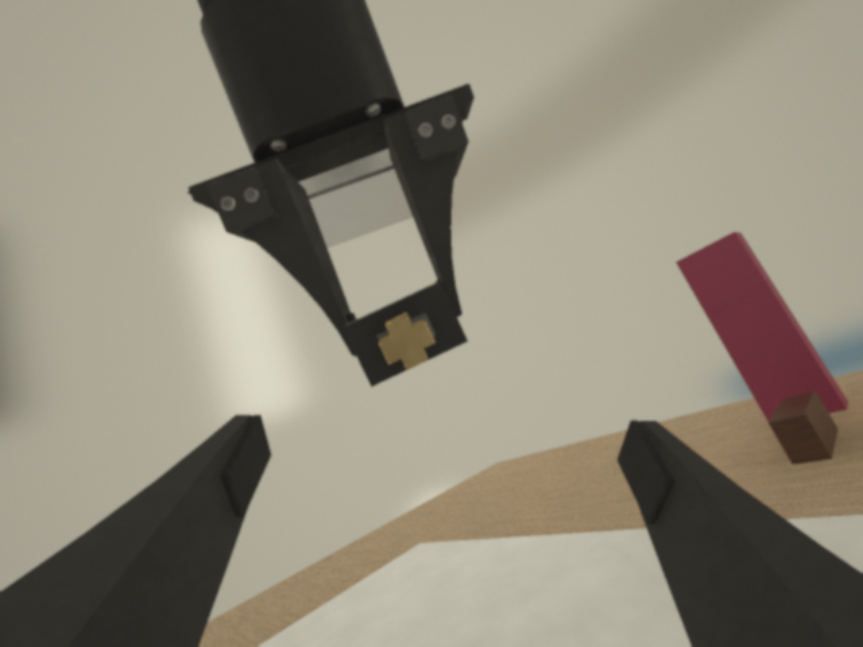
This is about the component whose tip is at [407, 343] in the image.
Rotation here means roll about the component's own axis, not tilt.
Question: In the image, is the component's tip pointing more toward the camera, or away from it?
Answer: Toward

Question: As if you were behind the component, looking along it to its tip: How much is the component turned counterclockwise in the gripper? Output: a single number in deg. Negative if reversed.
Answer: -4.1
